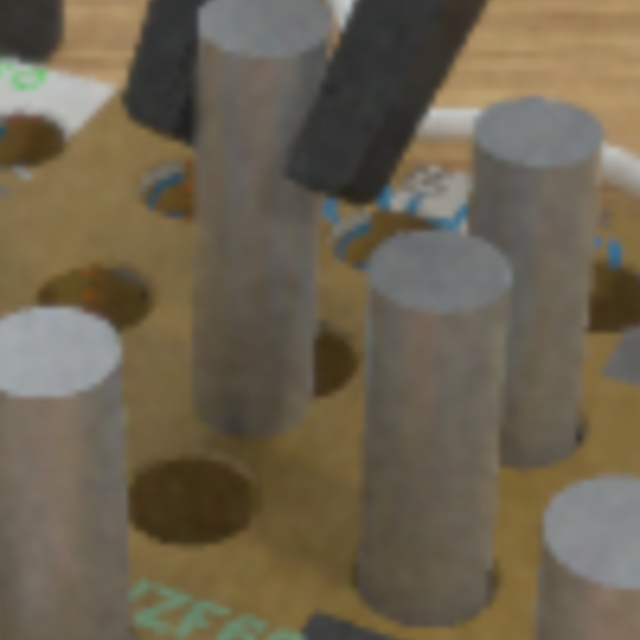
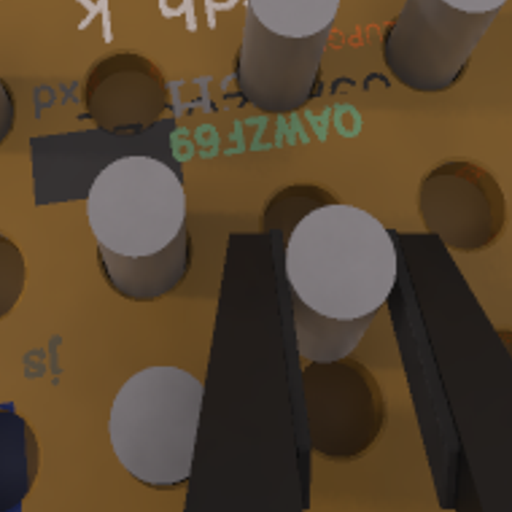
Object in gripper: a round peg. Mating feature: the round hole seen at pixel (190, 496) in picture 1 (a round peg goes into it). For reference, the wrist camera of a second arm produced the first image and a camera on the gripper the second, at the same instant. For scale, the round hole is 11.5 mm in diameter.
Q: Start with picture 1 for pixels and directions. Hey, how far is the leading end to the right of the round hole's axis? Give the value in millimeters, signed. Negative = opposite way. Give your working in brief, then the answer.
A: Leading end at (251, 398), round hole at (190, 496)
Gap along the axis ≈ 2.6 mm
Pushed straight in, it lands at (251, 421)
Its miss has a component of 62.2 px right
Scale that way ≈ 11.39 px/mm
Offset = 62.2 / 11.39 = 5.5 mm
Answer: 5.5

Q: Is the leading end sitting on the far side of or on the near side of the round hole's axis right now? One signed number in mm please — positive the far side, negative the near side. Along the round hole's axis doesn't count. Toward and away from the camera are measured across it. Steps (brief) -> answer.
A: Leading end at (251, 398), round hole at (190, 496)
Gap along the axis ≈ 2.6 mm
Pushed straight in, it lands at (251, 421)
Its miss has a component of 74.8 px to the far side
Scale that way ≈ 7.43 px/mm
Offset = 74.8 / 7.43 = 10.1 mm
Answer: 10.1

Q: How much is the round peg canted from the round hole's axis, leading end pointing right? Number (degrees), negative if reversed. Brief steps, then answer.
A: Leading end at (251, 398)
30 mm back along its center line: (261, 121)
If it were straight, that would be at (249, 112)
The difference has a component of 11.1 px right
At about 12.22 px/mm, that's 11.1 / 12.22 = 0.9 mm
Its top leans asin(0.9 / 30) = 2° that way, so its leading end points left
Answer: -2

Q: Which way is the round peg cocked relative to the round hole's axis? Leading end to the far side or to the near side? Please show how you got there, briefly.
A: Leading end at (251, 398)
30 mm back along its center line: (261, 121)
If it were straight, that would be at (249, 112)
The difference has a component of 9.3 px to the near side
At about 6.46 px/mm, that's 9.3 / 6.46 = 1.4 mm
Its top leans asin(1.4 / 30) = 3° that way, so its leading end points to the far side
Answer: far side
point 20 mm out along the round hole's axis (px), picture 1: (185, 309)
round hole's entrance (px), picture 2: (305, 227)
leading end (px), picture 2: (322, 316)
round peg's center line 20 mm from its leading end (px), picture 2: (330, 292)
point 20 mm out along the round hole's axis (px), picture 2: (320, 196)
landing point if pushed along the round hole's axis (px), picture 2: (320, 318)

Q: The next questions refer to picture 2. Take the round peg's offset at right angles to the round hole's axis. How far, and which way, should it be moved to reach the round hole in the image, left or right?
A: 1.3 mm left

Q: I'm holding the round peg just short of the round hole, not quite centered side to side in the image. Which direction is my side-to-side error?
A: Rightward.
